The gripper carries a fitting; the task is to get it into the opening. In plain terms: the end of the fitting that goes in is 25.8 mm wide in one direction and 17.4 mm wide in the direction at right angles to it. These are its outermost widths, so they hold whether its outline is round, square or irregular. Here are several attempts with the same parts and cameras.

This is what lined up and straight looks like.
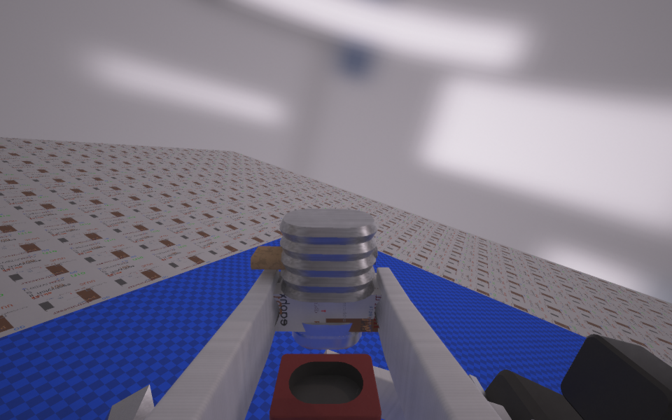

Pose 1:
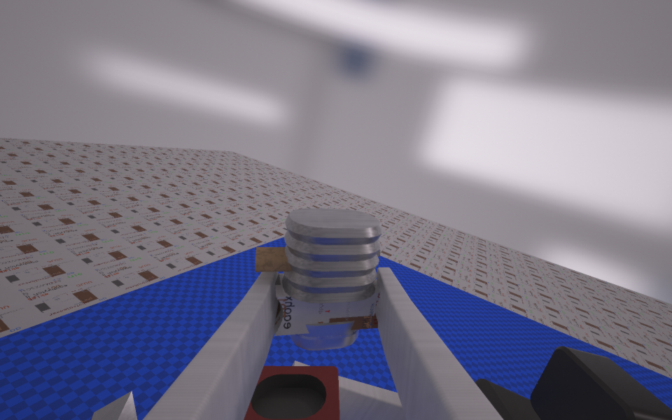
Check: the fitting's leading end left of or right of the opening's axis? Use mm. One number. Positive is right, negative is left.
13
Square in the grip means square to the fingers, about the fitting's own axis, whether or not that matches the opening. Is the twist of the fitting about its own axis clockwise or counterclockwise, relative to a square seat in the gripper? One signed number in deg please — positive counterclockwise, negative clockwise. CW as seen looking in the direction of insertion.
12.5
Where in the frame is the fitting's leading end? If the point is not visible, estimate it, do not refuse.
(323, 333)
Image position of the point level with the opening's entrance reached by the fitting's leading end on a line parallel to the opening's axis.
(323, 391)
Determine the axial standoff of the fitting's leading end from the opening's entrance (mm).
26 mm

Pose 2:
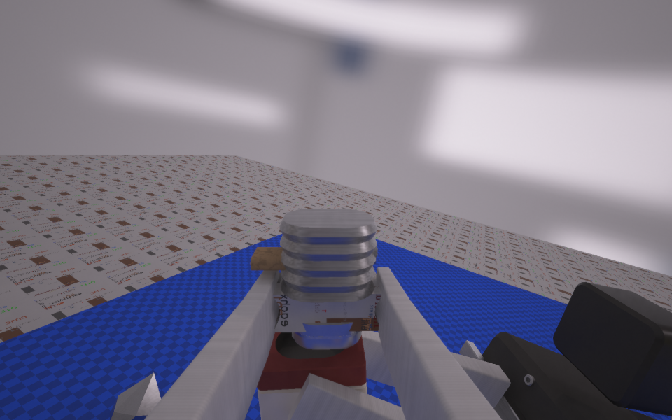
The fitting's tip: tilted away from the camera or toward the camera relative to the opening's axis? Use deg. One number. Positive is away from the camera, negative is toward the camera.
0.0
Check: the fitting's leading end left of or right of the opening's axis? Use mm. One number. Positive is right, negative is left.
6
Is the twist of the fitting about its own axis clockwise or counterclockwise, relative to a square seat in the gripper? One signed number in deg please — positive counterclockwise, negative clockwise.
2.0
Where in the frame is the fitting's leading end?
(326, 334)
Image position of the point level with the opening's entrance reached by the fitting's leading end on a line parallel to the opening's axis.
(327, 346)
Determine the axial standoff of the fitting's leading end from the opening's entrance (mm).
5 mm

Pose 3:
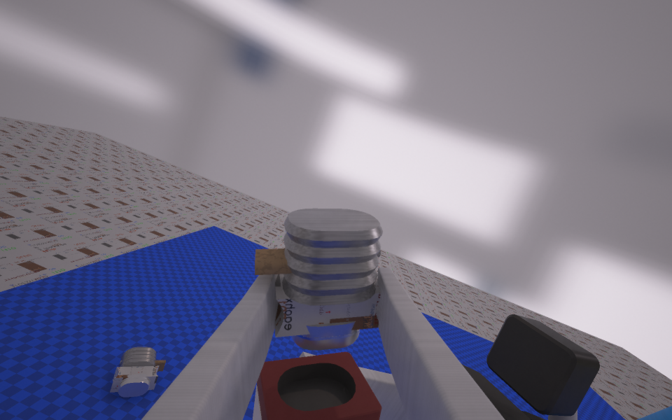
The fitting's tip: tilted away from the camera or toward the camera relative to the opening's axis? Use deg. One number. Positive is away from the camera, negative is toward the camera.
4.8
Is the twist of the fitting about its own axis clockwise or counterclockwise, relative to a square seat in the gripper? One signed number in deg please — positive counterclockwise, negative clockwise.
12.3
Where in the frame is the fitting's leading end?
(325, 333)
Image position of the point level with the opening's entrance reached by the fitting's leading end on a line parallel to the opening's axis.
(318, 371)
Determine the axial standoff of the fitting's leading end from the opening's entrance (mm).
16 mm

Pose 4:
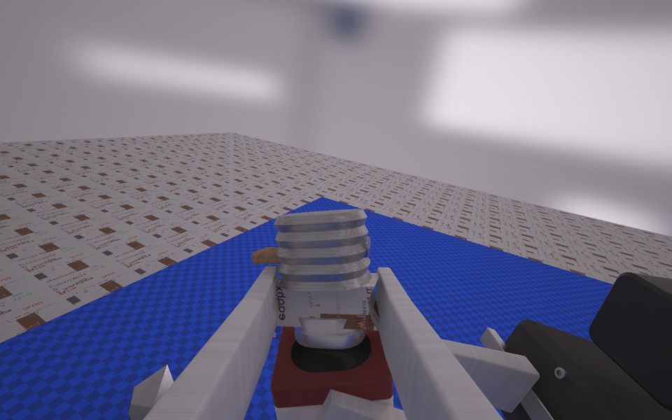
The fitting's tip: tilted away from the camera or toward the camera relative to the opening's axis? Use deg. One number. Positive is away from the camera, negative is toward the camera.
-16.6
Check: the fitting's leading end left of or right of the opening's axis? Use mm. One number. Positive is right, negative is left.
0
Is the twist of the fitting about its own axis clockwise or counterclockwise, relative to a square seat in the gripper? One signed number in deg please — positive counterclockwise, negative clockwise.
-16.4
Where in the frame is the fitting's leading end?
(330, 336)
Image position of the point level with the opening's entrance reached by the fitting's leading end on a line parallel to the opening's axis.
(331, 342)
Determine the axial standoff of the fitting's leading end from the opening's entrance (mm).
3 mm

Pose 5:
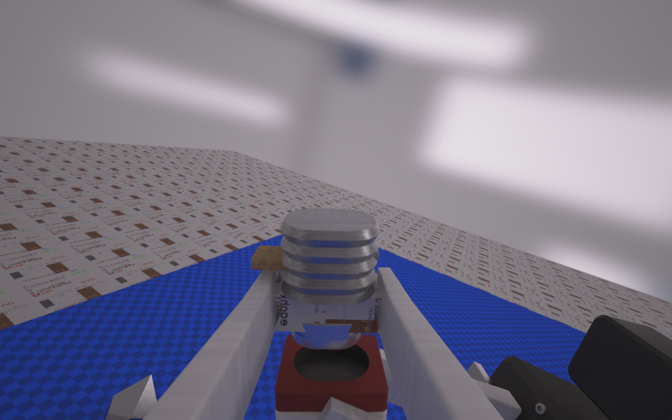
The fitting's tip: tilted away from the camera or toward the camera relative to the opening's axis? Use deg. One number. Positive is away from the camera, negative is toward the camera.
2.2
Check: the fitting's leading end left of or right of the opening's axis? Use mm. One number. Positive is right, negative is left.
-2
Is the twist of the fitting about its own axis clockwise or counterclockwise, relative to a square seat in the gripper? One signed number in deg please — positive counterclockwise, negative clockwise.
0.0
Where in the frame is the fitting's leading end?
(326, 333)
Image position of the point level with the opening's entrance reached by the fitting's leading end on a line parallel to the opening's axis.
(326, 359)
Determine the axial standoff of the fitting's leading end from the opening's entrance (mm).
12 mm

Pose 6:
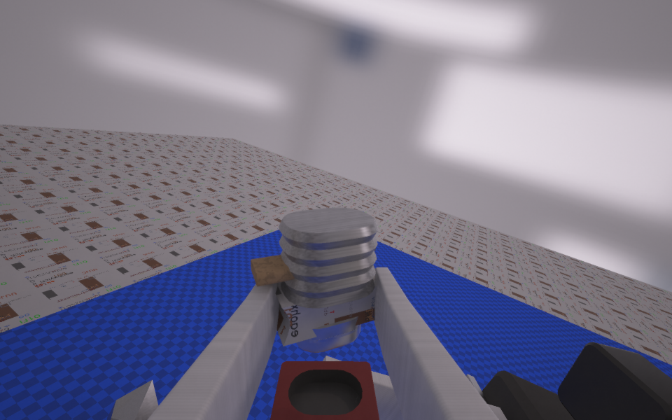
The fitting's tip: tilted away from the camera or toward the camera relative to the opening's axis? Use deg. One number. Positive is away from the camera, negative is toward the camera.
0.0
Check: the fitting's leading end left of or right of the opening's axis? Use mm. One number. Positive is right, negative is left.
0
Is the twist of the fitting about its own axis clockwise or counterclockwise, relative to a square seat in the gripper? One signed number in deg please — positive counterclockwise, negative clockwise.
23.3
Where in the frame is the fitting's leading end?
(327, 333)
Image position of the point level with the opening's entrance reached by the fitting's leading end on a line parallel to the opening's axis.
(326, 386)
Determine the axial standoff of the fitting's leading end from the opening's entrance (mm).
25 mm

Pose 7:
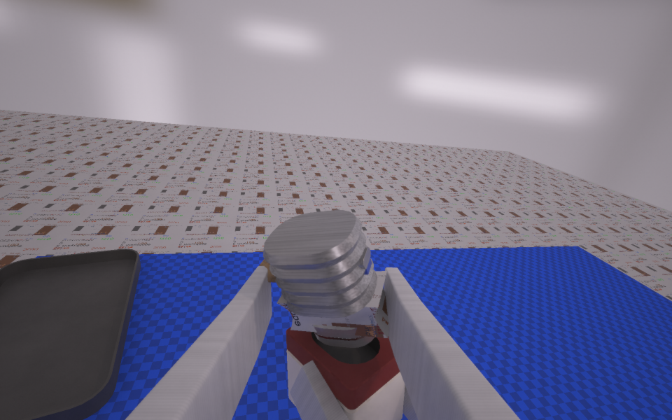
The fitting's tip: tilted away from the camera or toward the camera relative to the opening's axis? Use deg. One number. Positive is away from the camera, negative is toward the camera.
13.5
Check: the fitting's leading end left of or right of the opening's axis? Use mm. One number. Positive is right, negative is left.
1
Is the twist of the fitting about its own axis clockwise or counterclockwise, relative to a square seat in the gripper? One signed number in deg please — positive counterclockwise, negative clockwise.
-19.3
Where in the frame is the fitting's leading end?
(347, 327)
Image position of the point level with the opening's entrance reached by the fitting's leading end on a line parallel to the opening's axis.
(346, 336)
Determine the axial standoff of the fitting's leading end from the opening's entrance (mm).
4 mm
